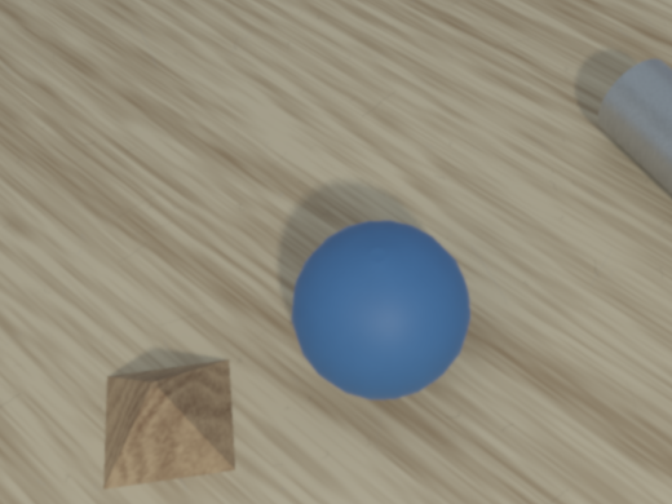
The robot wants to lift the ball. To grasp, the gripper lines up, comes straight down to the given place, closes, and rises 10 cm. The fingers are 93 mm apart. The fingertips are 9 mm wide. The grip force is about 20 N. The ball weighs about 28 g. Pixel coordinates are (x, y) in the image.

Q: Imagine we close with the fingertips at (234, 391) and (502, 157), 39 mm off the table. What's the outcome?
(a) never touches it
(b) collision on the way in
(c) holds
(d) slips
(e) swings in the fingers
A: d
